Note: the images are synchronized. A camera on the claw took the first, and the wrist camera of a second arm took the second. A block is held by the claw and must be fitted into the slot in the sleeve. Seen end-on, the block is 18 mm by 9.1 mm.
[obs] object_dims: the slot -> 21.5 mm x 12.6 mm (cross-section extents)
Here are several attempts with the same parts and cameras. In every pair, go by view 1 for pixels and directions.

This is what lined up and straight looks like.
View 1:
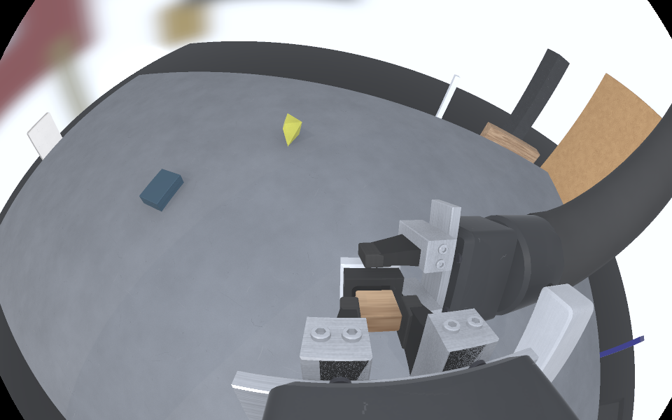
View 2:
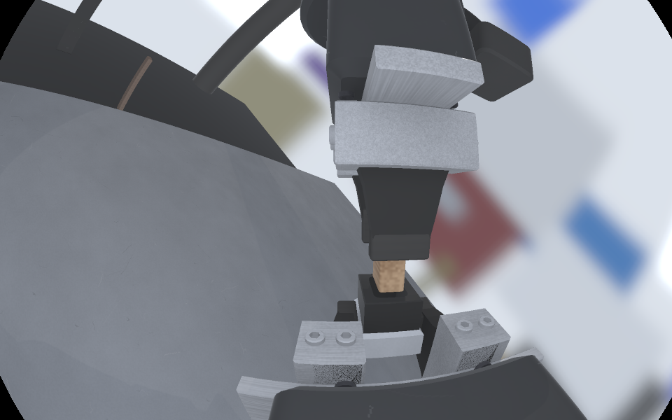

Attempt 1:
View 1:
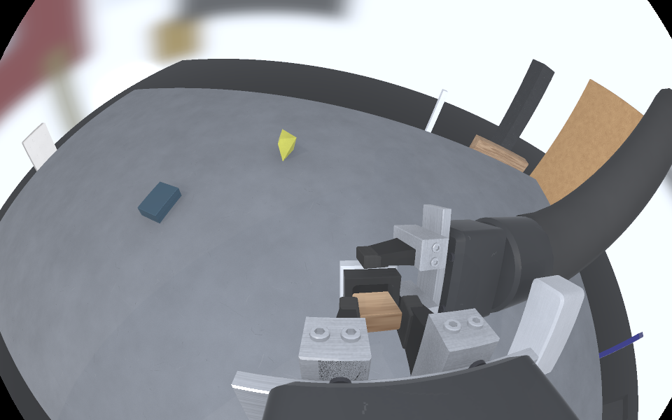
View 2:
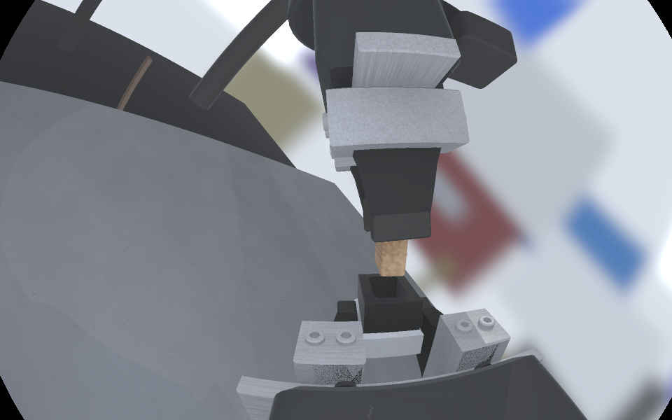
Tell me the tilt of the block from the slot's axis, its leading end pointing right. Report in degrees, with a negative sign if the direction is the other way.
-3
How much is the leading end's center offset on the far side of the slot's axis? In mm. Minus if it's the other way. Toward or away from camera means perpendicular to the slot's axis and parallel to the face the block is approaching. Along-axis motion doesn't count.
-1.6
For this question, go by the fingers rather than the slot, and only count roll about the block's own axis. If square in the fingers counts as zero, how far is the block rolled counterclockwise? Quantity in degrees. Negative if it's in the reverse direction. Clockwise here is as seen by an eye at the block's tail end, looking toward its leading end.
0
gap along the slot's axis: 6.7 mm

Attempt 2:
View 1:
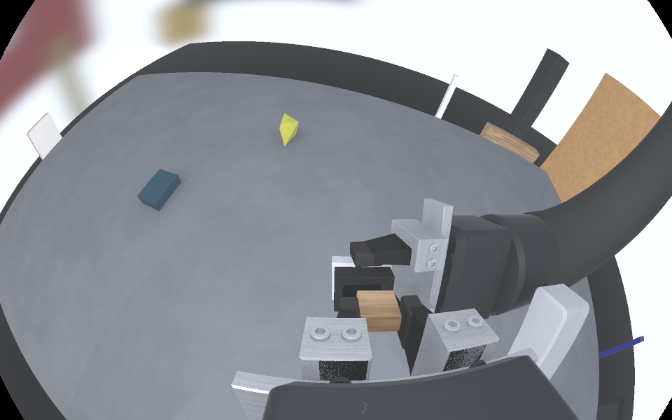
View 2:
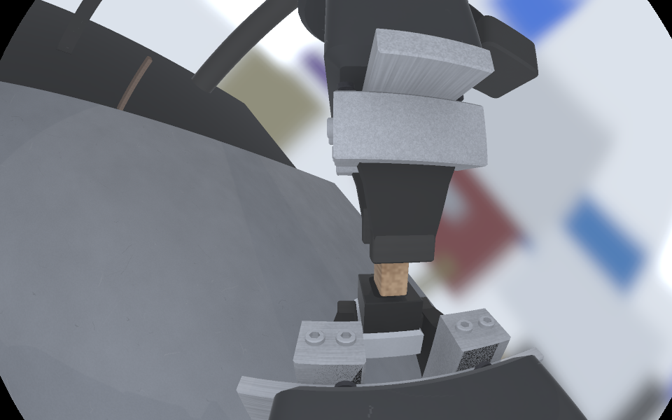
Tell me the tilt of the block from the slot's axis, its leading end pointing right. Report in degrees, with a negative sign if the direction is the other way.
2
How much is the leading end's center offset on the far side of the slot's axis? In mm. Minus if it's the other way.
1.6
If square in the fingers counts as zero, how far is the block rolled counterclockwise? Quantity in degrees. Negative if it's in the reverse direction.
0
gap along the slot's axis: 1.8 mm

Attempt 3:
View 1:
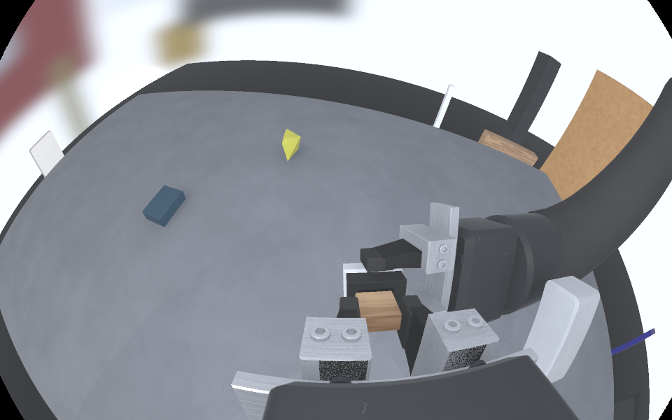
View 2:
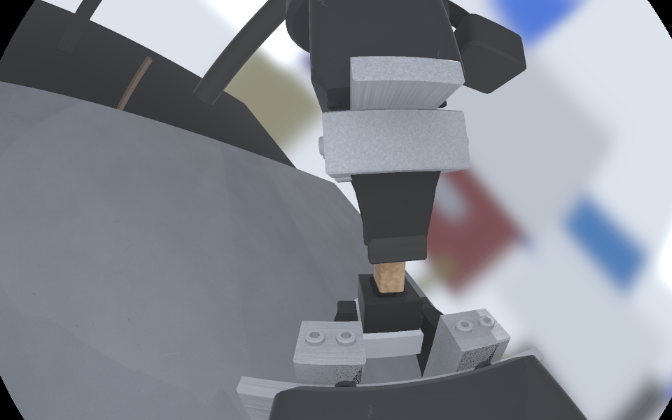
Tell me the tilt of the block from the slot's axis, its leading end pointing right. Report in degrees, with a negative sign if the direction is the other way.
0
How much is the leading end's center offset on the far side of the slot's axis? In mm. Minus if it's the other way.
-1.0
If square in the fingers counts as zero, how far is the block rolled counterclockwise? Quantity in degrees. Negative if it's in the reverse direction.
2
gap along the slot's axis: 0.2 mm

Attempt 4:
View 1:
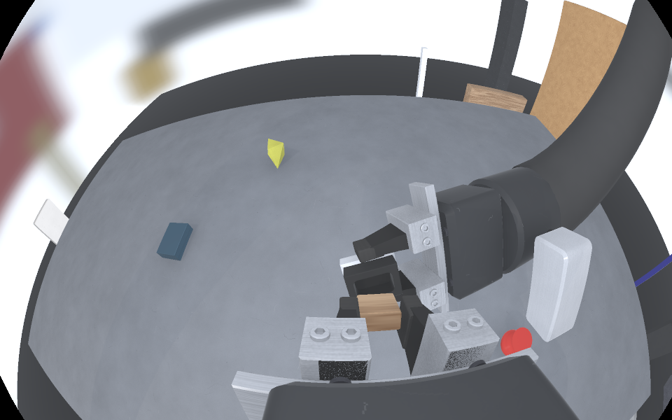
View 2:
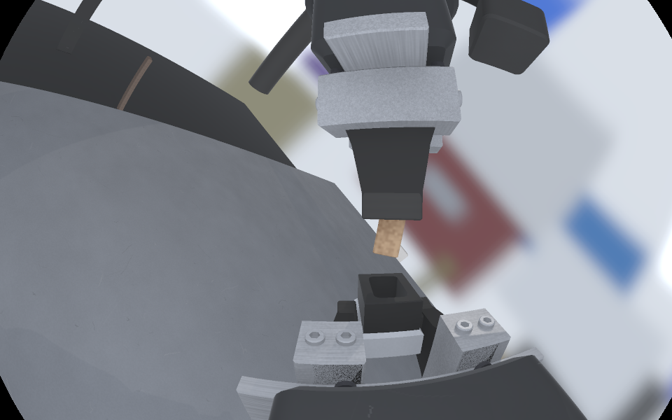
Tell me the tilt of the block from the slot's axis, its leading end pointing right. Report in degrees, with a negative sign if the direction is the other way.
0
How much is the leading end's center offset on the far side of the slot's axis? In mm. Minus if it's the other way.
0.7
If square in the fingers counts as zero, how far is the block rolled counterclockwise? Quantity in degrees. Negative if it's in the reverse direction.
4
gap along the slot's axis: 13.8 mm
